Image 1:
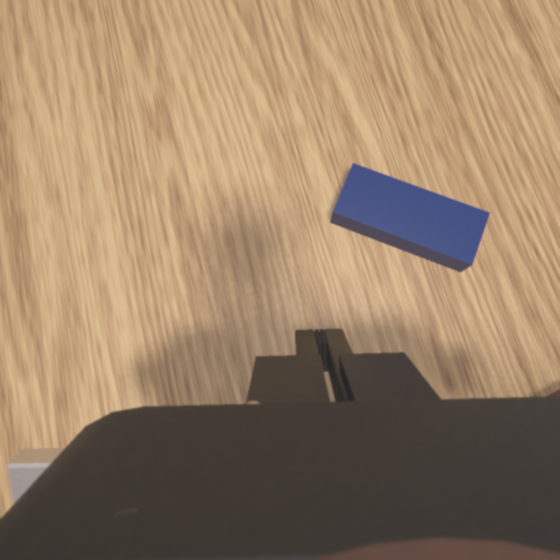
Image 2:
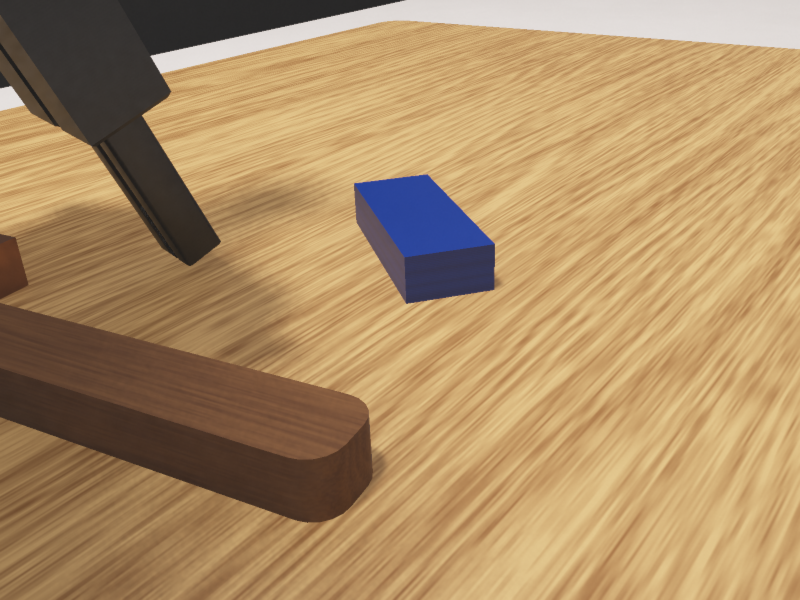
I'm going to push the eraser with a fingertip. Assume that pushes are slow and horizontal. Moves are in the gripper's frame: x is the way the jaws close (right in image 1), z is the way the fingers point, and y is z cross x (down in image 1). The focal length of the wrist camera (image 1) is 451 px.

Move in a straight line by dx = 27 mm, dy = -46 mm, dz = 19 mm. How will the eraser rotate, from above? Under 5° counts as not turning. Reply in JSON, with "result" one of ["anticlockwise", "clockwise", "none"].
{"result": "clockwise"}

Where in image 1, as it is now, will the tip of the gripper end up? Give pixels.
(382, 212)

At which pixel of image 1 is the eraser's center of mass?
(406, 217)

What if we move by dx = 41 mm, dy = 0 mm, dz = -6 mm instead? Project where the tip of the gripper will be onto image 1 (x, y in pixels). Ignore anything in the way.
(437, 344)

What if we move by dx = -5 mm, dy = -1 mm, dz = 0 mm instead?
(305, 340)

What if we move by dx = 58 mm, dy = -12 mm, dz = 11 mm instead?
(469, 298)

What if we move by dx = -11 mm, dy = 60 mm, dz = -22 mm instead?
(293, 533)
